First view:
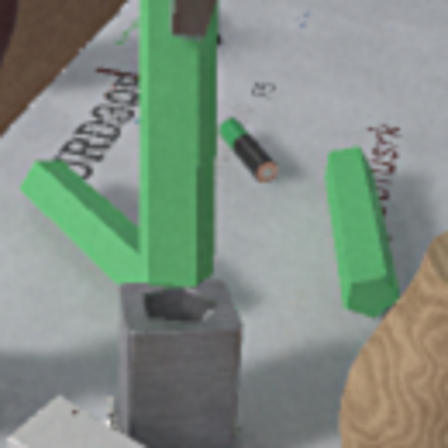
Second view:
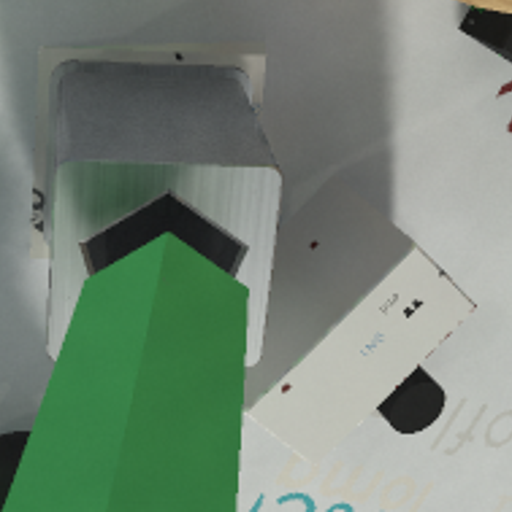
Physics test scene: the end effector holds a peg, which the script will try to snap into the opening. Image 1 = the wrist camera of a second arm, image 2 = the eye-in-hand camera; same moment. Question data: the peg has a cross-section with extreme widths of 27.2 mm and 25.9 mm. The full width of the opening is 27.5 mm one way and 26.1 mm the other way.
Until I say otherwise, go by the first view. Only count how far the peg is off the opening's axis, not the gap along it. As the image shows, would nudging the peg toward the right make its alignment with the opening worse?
No
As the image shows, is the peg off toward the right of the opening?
No
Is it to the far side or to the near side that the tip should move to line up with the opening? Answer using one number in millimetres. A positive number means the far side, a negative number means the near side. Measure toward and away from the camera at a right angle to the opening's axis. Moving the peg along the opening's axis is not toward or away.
0
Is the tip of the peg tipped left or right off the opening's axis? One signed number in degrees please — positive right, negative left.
1
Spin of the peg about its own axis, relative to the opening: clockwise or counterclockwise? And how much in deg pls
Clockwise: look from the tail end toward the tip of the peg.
counterclockwise, 3°
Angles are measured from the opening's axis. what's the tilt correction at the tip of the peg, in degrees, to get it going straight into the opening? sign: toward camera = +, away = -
-9°
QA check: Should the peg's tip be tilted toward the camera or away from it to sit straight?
The tip should be tilted 9° away from the camera.
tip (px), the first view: (175, 278)
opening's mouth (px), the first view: (178, 304)
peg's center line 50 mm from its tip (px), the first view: (176, 140)
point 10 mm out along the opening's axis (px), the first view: (179, 279)
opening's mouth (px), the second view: (162, 269)
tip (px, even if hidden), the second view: (166, 304)
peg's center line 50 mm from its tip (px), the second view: (132, 475)
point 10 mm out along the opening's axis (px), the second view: (166, 295)
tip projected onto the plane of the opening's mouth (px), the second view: (162, 276)
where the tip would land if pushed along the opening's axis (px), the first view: (174, 304)
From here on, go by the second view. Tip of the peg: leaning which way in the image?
Right
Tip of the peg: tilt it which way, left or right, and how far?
9° to the left
